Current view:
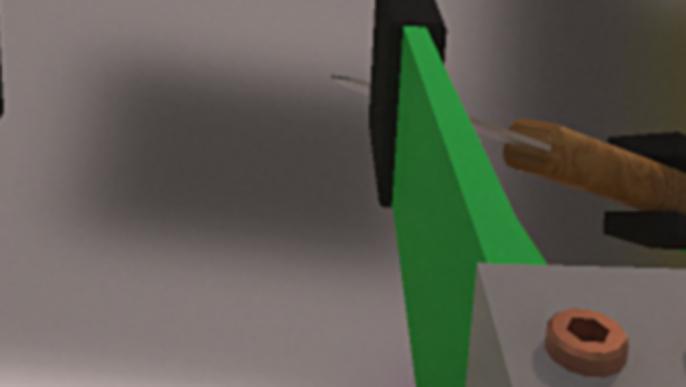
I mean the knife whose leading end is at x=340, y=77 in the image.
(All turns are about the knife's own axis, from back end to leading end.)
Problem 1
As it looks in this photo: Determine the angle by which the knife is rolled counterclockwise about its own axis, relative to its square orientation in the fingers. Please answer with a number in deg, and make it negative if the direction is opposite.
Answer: -11
